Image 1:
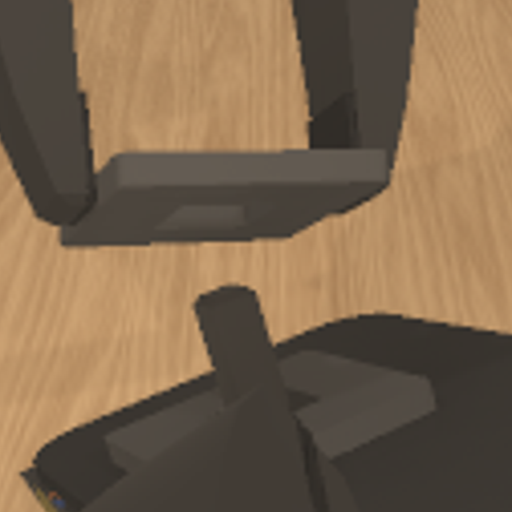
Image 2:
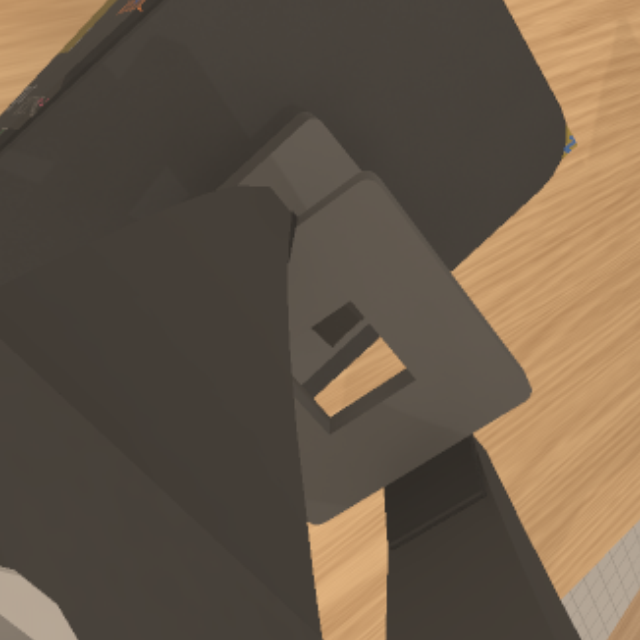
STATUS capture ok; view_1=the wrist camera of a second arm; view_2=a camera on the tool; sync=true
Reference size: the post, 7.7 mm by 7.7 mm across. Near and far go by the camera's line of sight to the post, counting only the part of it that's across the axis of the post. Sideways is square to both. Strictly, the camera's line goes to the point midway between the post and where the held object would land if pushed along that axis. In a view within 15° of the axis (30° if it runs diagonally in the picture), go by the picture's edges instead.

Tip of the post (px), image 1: (221, 290)
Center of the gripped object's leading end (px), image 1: (215, 217)
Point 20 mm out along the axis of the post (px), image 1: (182, 165)
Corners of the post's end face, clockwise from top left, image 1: (199, 295), (229, 283), (243, 285), (213, 297)
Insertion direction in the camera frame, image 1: [0.28, 0.92, 0.27]
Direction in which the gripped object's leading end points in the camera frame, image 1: [0.11, 0.99, -0.08]
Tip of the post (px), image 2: (339, 322)
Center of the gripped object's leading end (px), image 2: (339, 354)
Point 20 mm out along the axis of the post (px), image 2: (391, 391)
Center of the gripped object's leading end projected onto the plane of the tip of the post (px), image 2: (315, 319)
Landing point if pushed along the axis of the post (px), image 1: (235, 281)

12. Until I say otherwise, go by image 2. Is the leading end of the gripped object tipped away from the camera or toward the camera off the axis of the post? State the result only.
Away

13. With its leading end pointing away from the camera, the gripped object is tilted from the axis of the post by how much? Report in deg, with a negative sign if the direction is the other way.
16

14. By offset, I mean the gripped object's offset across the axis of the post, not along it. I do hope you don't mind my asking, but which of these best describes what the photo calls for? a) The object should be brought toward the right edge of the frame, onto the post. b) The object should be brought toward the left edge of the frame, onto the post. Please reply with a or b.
a

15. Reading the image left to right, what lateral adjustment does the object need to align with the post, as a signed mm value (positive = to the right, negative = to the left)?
+3 mm

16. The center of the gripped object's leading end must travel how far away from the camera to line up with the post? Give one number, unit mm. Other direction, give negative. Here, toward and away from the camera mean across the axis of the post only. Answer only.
3

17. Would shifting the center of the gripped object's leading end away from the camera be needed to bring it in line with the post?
Yes

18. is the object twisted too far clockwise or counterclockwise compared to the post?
clockwise

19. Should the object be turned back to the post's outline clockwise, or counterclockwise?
counterclockwise
